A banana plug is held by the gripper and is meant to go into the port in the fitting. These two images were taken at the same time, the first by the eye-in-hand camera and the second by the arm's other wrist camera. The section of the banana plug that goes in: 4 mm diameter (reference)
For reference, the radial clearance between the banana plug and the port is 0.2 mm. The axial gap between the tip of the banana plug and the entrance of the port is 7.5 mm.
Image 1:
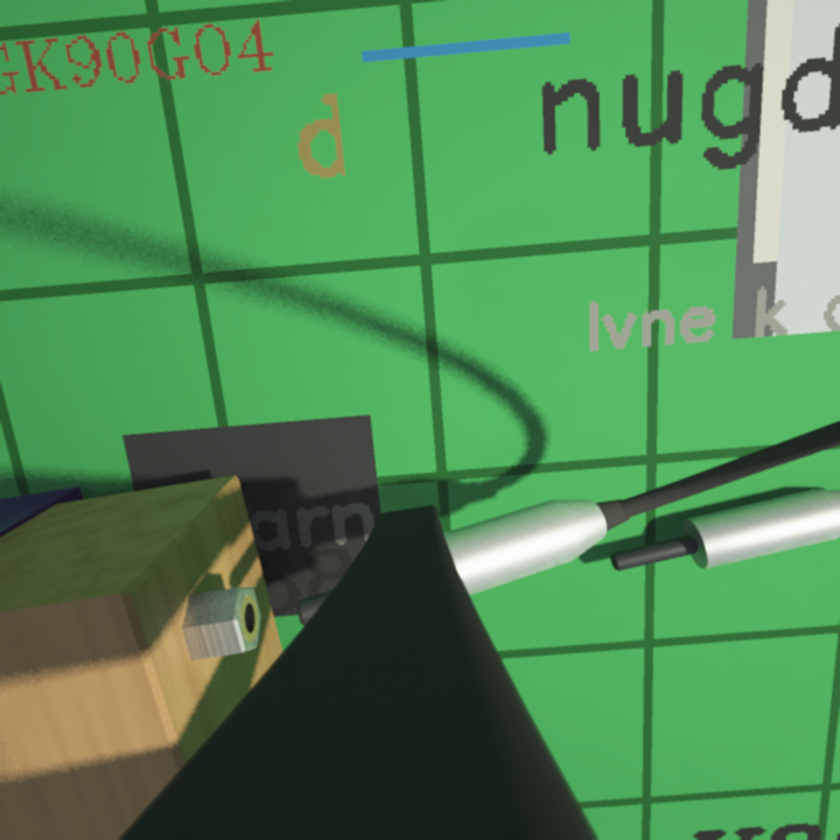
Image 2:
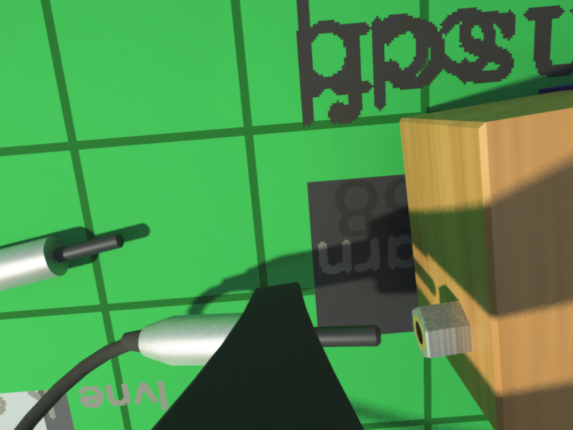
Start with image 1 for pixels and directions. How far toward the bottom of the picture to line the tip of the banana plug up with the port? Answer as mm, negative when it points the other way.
-0.6
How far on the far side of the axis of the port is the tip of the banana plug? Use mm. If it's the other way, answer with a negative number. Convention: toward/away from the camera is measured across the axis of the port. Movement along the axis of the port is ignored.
0.3
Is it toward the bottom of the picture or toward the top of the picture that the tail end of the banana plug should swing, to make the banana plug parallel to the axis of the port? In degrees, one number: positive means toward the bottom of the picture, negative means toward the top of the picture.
9
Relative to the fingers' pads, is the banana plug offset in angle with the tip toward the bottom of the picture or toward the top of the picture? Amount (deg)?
1° down
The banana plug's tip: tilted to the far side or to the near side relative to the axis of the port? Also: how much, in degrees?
14° to the near side
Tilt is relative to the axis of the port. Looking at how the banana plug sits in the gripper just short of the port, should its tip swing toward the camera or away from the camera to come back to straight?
Its tip should swing 14° away from the camera.
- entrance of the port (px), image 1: (249, 617)
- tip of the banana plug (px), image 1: (298, 614)
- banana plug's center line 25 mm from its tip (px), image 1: (449, 565)
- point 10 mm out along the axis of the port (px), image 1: (313, 608)
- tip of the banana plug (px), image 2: (380, 335)
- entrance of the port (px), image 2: (419, 332)
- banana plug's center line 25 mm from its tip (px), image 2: (259, 338)
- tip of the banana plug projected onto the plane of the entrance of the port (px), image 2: (418, 329)
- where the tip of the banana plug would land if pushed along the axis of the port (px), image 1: (250, 621)
